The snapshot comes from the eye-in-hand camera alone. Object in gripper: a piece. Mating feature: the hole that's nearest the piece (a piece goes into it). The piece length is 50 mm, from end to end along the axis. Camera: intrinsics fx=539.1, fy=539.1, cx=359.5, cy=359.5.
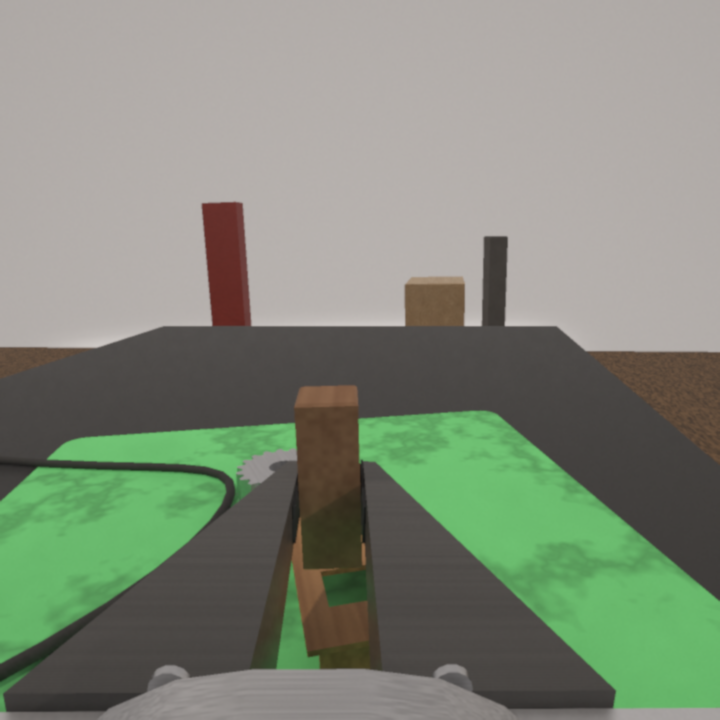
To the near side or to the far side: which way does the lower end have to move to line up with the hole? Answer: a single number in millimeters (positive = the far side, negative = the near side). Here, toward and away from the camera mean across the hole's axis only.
+1.9
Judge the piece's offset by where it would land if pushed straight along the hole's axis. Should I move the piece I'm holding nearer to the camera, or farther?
I should move it farther.
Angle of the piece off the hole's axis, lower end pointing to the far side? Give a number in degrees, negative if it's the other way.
+1.3
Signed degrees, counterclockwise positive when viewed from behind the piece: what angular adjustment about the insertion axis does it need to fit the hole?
+10.9
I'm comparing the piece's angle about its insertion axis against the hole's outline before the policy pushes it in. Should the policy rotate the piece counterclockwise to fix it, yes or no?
Yes.
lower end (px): (333, 553)
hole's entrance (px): (352, 583)
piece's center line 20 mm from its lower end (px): (331, 492)
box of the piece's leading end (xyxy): [306, 537, 359, 569]
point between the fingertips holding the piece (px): (331, 475)
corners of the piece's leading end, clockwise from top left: (309, 539), (358, 537), (359, 567), (306, 569)
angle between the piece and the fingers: 90.4 degrees
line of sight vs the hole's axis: 54.6 degrees
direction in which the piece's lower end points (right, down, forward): [0.02, 0.97, 0.25]
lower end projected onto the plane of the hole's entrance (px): (335, 588)
